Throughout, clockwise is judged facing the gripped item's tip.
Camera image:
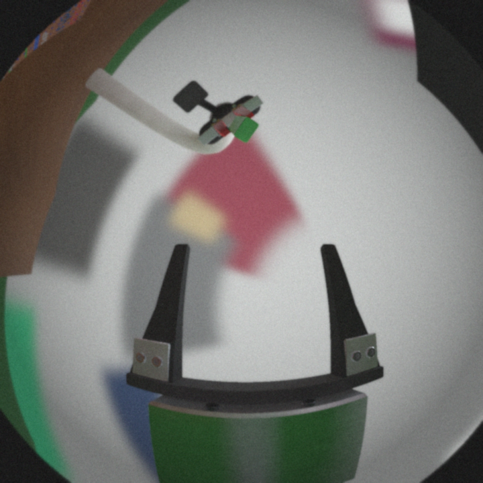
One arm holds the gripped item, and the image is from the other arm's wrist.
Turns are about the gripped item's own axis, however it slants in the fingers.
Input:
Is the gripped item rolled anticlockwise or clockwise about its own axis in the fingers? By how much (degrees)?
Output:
20.4° anticlockwise
